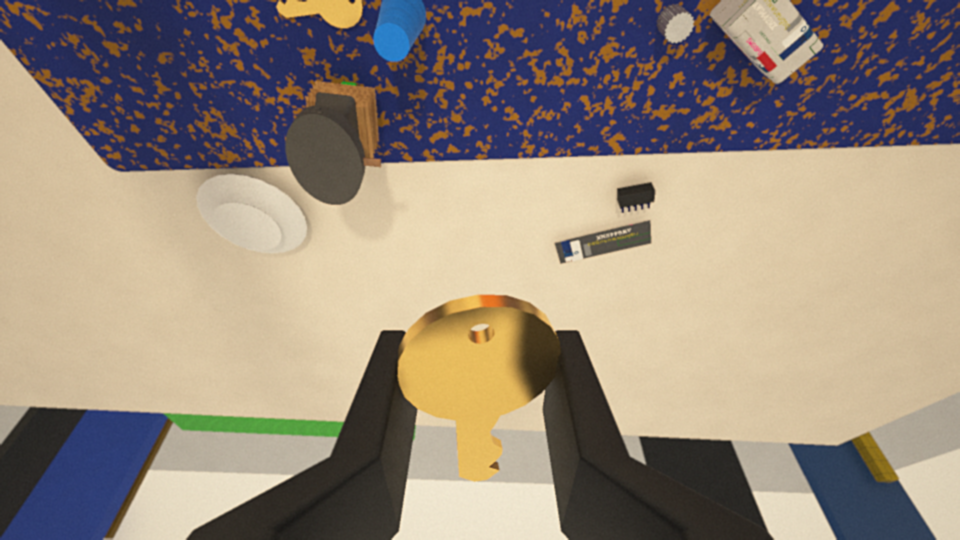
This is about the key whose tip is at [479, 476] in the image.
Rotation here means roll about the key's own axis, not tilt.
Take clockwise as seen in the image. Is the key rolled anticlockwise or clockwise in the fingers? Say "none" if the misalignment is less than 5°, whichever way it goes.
Anticlockwise
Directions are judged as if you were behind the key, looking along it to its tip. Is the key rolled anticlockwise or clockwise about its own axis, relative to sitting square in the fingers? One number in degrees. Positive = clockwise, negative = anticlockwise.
-8.7
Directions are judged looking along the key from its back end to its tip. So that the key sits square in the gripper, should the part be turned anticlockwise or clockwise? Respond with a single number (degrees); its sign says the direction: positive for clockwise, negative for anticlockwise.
8.7
